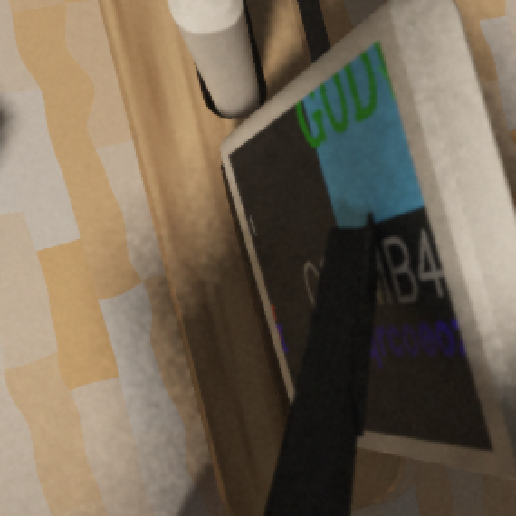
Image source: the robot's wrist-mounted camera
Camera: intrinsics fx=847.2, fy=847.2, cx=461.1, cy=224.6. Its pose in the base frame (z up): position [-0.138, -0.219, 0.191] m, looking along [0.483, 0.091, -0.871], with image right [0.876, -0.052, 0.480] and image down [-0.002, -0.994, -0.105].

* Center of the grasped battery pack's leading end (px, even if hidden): (279, 283)
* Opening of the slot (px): (284, 292)
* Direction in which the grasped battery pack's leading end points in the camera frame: [-0.51, 0.14, 0.85]
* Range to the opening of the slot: 15.9 cm
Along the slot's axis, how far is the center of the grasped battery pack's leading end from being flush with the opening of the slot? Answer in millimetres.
Unclear from nearly end-on: roughly 0 to 17 mm. A look from the side would settle it.
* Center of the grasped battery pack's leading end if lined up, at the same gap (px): (283, 294)
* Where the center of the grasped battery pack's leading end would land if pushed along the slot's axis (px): (280, 281)
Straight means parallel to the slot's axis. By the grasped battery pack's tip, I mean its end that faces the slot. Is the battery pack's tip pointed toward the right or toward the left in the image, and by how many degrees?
Toward the left, 19°
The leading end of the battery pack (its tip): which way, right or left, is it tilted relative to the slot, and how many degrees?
Left, 19°
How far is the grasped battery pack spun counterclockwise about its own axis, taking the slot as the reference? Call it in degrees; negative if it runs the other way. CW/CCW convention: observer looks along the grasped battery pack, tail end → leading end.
2
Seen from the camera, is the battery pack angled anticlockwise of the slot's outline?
Yes
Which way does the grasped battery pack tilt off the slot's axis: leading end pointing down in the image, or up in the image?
Down
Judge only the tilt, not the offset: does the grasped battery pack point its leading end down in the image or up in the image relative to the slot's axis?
Down
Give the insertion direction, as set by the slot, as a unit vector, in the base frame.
[0.30, 0.06, -0.95]
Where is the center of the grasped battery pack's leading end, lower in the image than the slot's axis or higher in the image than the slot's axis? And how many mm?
Higher, 1.9 mm
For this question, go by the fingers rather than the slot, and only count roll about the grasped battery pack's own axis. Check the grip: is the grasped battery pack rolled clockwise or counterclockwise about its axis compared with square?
Counterclockwise
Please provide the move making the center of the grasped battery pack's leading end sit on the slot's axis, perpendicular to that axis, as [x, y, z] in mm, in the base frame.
[0.6, -1.9, 0.1]
